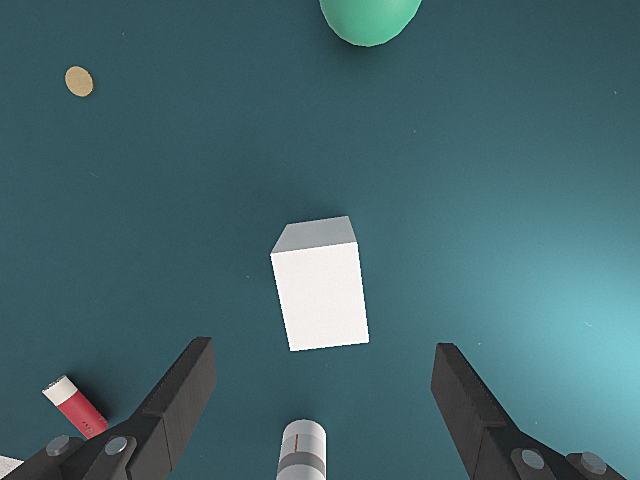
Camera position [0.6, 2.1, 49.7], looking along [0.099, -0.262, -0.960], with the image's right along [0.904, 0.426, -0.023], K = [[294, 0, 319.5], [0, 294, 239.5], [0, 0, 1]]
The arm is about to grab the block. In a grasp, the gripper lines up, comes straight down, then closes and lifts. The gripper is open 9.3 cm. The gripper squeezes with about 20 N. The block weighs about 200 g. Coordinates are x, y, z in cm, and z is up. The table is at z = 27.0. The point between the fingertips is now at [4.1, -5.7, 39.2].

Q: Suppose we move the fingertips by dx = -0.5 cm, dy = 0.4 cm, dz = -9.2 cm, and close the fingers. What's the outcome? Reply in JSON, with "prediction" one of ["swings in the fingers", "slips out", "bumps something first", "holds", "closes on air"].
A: {"prediction": "holds"}
